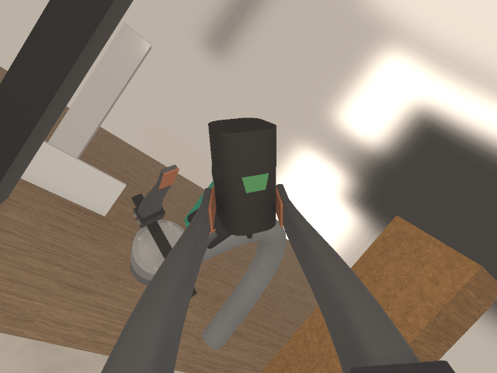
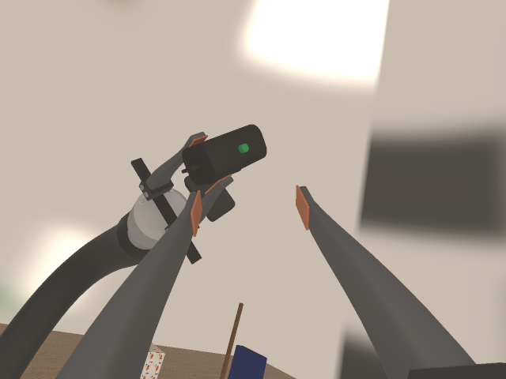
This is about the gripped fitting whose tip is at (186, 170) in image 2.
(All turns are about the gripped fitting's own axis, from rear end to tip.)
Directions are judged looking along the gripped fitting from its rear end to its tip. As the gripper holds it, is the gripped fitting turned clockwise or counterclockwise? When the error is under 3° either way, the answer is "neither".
counterclockwise
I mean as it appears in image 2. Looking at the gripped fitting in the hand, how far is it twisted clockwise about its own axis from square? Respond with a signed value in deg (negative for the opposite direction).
18
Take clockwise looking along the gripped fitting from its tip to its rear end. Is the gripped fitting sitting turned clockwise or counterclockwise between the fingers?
clockwise
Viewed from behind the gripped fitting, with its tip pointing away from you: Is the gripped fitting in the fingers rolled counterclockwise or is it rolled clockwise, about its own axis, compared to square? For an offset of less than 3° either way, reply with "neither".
counterclockwise
